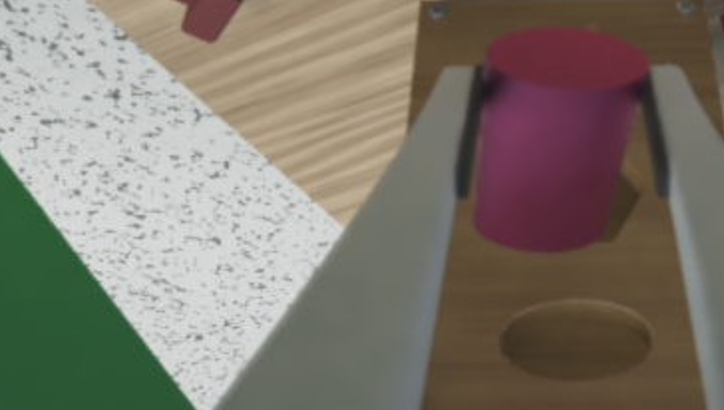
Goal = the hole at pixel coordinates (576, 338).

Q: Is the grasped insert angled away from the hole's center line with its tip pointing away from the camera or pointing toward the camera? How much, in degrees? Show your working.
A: Tip at (539, 223)
50 mm back along its center line: (565, 72)
If it were straight, that would be at (534, 56)
The difference has a component of 14.7 px toward the camera
At about 4.29 px/mm, that's 14.7 / 4.29 = 3.4 mm
Its tail end leans asin(3.4 / 50) = 4° that way, so its tip points away from the camera
Answer: Away, 4°

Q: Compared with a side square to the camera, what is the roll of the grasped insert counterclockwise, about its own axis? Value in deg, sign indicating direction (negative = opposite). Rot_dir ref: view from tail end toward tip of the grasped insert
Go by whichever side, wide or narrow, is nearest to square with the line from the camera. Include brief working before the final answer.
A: Across its tip, its midline runs from (473, 220) to (603, 227)
Square to the camera, that would run from (474, 212) to (603, 235)
So it's rolled about 8° counterclockwise
Answer: +8

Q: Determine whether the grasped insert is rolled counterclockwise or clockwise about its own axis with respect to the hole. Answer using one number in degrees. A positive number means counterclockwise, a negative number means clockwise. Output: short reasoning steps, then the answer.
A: Across its tip, its midline runs from (473, 220) to (603, 227)
Matched to the hole, that would run from (473, 221) to (603, 226)
So it's rolled about 1° clockwise
Answer: -1

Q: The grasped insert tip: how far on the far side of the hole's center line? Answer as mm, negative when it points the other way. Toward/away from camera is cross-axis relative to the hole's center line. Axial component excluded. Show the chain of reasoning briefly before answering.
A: Tip at (539, 223), hole at (576, 338)
Gap along the axis ≈ 17.3 mm
Pushed straight in, it lands at (540, 269)
Its miss has a component of 69.6 px away from the camera
Scale that way ≈ 4.21 px/mm
Offset = 69.6 / 4.21 = 16.5 mm
Answer: +16.5

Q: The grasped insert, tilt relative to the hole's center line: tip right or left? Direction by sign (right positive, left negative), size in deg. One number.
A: -6

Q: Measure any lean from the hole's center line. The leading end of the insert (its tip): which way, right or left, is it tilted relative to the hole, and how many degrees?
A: Left, 6°

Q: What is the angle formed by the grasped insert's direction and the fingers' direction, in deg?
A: 61°

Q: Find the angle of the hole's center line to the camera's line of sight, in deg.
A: 28°

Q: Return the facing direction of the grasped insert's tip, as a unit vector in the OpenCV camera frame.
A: [-0.11, 0.65, 0.75]

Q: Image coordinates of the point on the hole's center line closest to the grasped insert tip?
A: (577, 294)
